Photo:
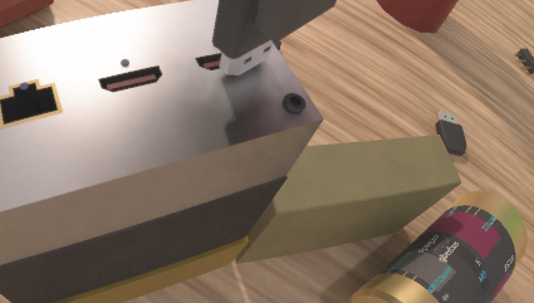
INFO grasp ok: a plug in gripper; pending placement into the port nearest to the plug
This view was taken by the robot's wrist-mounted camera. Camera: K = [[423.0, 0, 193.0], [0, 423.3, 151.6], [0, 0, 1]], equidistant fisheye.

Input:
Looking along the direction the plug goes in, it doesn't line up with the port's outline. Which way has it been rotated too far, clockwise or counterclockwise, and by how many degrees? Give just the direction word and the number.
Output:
counterclockwise 16.8

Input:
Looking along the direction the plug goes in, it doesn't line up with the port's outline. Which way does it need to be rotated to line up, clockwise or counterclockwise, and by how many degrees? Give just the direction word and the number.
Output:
clockwise 16.8

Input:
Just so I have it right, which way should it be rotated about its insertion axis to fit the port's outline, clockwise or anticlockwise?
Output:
Clockwise

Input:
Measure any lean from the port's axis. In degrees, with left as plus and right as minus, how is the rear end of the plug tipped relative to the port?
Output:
+2.8°

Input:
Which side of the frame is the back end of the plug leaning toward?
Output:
Left

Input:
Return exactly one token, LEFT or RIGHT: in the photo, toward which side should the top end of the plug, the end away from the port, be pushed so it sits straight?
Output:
RIGHT

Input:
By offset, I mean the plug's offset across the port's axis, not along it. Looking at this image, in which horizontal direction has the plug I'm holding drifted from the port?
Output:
To the right.

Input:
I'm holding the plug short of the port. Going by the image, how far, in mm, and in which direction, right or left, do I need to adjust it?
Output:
4.9 mm, left
